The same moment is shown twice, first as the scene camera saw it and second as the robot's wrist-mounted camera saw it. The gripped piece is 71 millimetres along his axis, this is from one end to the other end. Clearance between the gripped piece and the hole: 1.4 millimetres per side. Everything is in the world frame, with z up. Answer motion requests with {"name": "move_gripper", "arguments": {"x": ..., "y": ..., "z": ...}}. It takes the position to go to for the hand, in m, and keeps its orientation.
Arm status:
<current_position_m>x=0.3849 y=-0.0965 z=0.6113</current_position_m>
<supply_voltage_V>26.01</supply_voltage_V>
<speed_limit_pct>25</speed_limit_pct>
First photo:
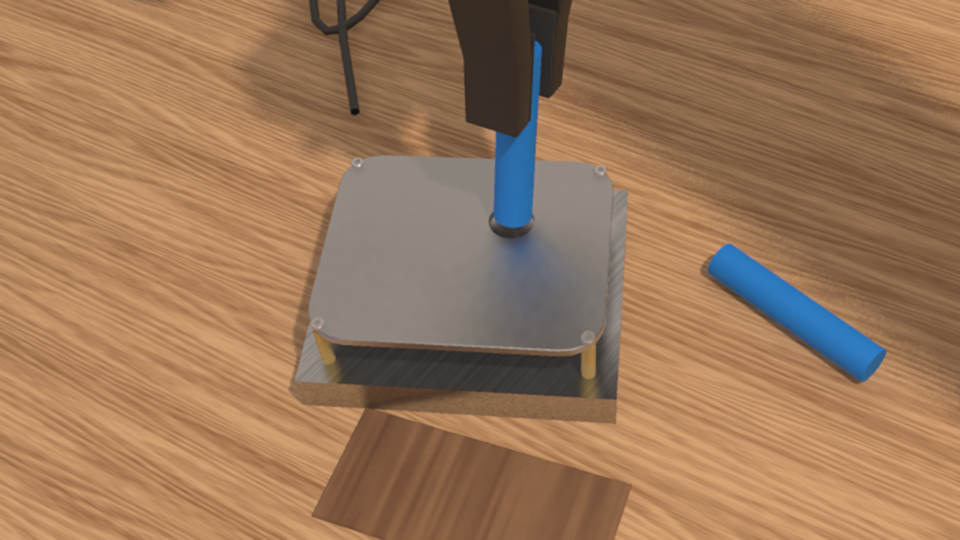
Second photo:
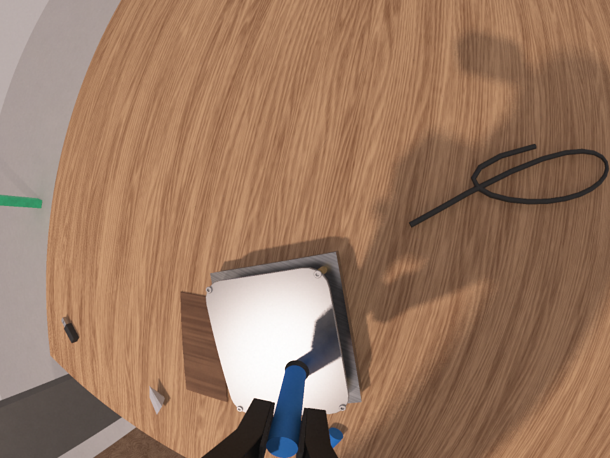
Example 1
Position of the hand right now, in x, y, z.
x=0.3849 y=-0.0965 z=0.6113
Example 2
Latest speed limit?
25%
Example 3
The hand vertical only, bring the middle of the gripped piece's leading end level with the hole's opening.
{"name": "move_gripper", "arguments": {"x": 0.3849, "y": -0.0965, "z": 0.6075}}
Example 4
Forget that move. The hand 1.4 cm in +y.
{"name": "move_gripper", "arguments": {"x": 0.3849, "y": -0.0825, "z": 0.6113}}
